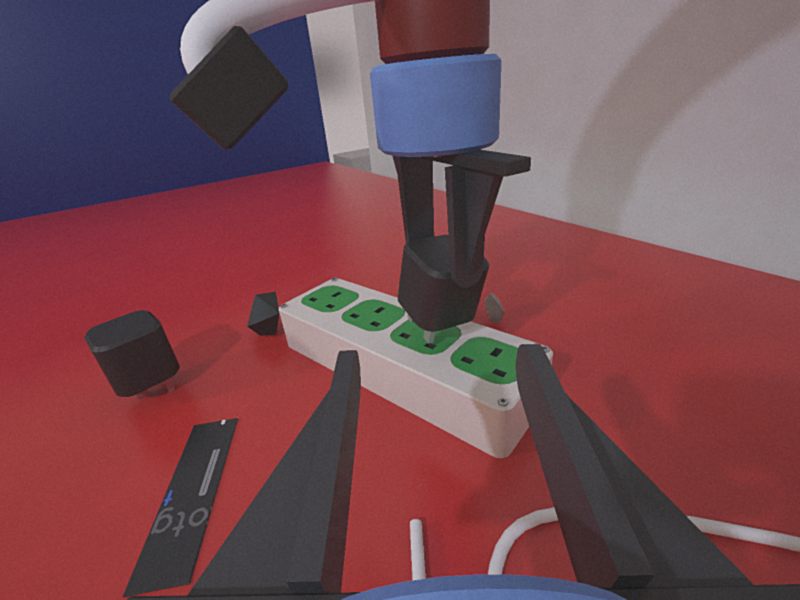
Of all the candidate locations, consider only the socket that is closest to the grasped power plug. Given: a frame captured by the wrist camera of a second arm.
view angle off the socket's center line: 56°
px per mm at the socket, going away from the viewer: 0.8
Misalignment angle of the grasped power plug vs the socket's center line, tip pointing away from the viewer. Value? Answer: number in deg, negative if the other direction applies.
8
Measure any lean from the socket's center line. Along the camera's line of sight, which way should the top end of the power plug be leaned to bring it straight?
Away from the camera
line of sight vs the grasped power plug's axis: 50°
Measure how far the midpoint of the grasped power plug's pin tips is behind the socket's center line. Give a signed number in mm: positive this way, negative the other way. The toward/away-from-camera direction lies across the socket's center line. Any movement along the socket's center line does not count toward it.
-2.4
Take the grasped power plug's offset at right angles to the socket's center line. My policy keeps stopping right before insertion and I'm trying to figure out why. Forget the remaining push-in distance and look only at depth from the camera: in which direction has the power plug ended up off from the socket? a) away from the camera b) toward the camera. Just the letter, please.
b
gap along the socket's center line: 7.4 mm
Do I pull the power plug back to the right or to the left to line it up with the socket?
left
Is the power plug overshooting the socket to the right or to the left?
right
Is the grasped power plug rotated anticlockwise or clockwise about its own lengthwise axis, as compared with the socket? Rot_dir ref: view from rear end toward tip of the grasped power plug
clockwise
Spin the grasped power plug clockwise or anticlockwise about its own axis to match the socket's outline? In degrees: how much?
anticlockwise, 22°
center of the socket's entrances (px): (425, 333)
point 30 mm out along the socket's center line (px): (423, 296)
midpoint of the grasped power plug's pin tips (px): (431, 326)
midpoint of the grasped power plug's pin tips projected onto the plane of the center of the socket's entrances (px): (432, 335)
